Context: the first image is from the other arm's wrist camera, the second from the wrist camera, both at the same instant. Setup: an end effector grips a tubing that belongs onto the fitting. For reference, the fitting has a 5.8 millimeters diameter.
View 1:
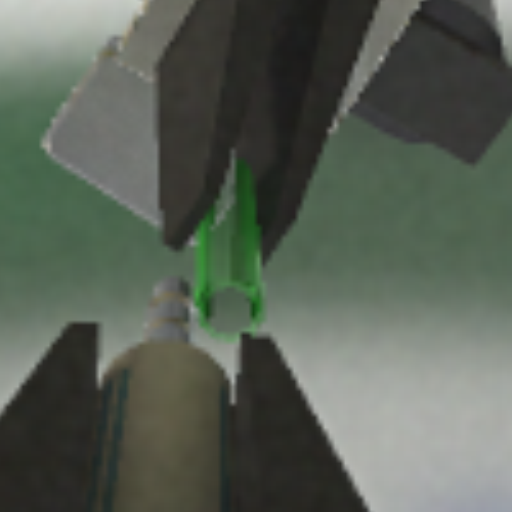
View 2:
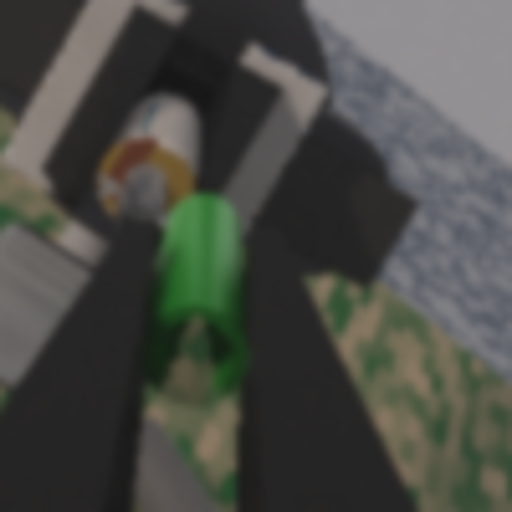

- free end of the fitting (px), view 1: (172, 294)
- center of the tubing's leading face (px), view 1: (230, 311)
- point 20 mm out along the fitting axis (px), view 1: (176, 236)
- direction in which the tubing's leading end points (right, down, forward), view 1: [-0.04, 0.25, -0.97]
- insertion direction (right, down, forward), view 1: [-0.04, 0.25, -0.97]
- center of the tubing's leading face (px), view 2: (203, 229)
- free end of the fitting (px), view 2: (134, 221)
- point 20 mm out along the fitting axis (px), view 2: (122, 256)
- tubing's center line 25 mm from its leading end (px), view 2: (200, 278)
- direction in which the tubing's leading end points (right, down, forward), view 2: [0.05, -0.03, 1.00]
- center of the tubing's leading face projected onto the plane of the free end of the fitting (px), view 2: (204, 217)
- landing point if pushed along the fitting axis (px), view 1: (230, 335)
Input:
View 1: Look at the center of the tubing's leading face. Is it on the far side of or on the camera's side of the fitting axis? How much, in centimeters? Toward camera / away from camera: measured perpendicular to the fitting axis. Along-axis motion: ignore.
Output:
0.50 cm to the far side
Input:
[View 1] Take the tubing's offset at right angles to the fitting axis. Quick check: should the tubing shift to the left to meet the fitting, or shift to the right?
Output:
It should shift to the left.
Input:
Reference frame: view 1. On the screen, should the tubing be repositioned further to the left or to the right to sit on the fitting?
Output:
It should be repositioned further to the left.
